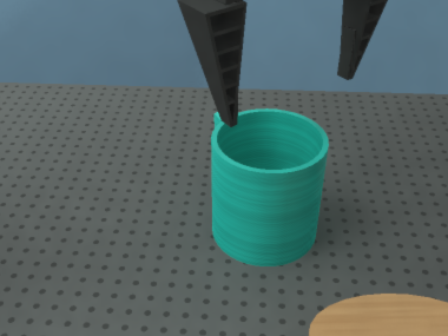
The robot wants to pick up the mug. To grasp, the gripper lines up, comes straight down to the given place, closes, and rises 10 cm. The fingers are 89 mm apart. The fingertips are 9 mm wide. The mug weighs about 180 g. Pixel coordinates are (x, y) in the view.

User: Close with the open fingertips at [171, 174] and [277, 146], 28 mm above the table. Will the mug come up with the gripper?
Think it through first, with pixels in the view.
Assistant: Way in: clear.
The fingers overlap it by 38 mm from their tips.
Width at the pads: 12 mm
Once gripped, the pads press on it head-on.
Weight: about 180 g
Center of mass: [261, 188], 49 mm horizontally from the middle of where it's gripped
The pads can hold that.
Answer: Yes
